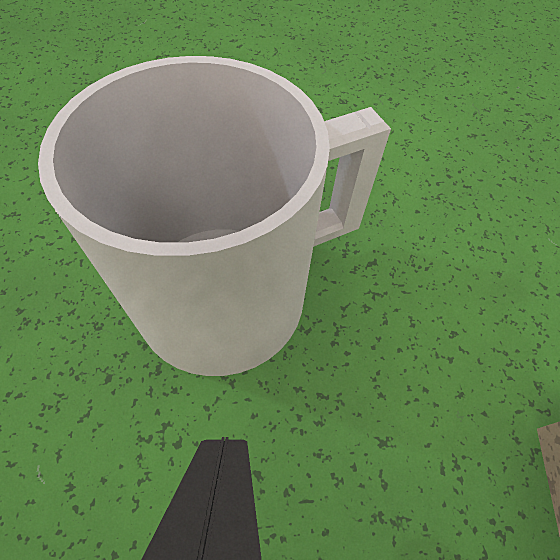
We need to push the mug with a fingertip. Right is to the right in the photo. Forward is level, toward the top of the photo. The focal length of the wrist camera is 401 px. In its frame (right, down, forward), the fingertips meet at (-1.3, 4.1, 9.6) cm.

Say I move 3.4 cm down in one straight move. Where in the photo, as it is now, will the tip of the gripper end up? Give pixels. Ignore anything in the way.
(234, 466)

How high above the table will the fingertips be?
2.2 cm

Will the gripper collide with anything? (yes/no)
no

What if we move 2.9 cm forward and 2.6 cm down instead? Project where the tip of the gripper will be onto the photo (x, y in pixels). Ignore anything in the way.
(238, 369)

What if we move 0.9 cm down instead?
(228, 456)
